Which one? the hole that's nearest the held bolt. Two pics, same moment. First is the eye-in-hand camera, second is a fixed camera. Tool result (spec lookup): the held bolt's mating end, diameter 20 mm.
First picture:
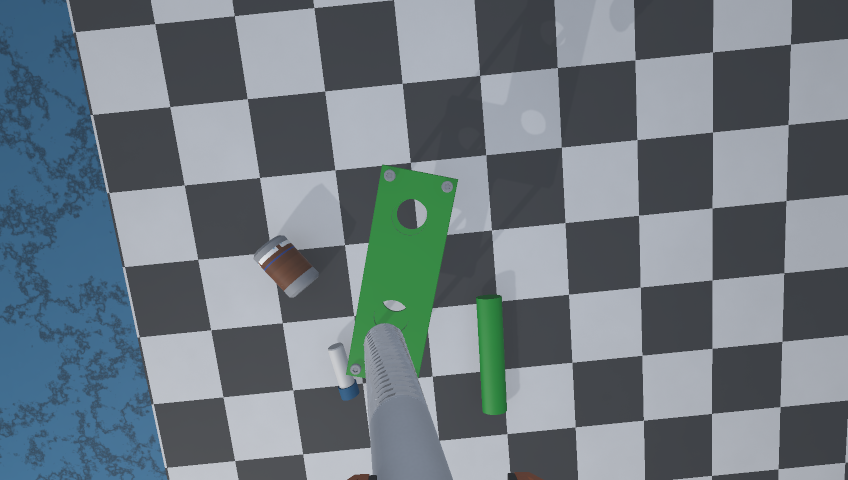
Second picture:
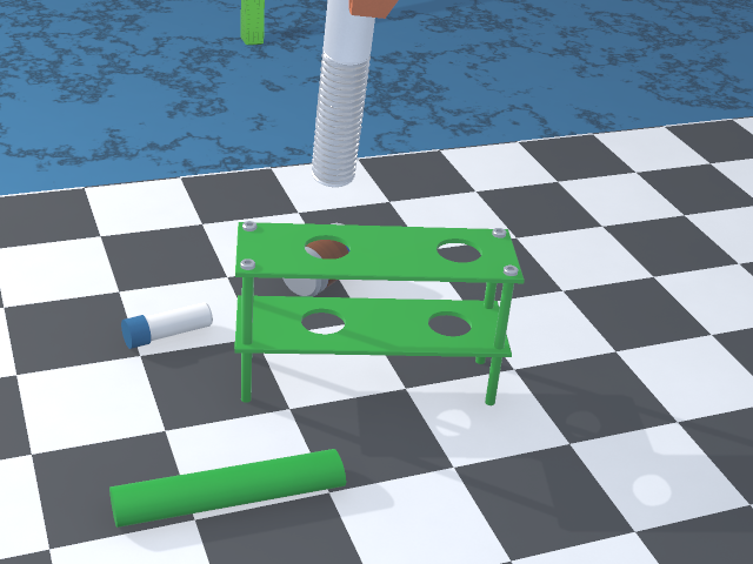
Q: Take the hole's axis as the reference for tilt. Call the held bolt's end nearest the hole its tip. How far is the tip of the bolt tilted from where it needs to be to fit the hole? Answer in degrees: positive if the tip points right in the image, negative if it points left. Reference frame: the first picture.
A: -11°
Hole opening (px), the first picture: (391, 317)
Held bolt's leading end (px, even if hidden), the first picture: (383, 341)
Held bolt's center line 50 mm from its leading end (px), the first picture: (395, 398)
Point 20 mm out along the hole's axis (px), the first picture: (388, 329)
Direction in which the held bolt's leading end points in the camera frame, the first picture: [-0.20, -0.12, 0.97]
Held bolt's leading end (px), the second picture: (333, 174)
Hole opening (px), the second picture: (327, 247)
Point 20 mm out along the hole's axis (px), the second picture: (329, 209)
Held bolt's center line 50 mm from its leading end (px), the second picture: (343, 80)
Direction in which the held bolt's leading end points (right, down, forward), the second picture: [-0.11, 0.72, 0.69]
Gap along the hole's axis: 37.6 mm
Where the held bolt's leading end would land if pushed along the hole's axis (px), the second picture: (328, 246)
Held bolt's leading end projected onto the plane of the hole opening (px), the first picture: (390, 316)
